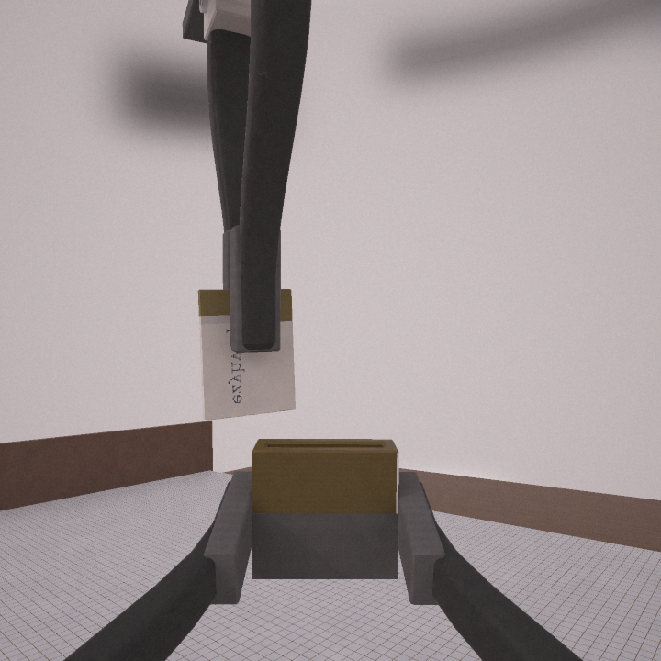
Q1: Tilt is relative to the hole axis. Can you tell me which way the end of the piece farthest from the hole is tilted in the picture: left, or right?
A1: Left
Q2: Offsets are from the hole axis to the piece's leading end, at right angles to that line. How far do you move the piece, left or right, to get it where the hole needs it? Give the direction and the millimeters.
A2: 17.8 mm right
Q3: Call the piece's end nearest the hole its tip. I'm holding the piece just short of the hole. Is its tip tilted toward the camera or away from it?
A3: Toward the camera.
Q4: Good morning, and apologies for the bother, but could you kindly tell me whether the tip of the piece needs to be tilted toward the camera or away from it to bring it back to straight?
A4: Away
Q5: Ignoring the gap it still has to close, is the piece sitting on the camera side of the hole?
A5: No
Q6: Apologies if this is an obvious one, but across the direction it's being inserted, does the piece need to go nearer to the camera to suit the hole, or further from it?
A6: nearer
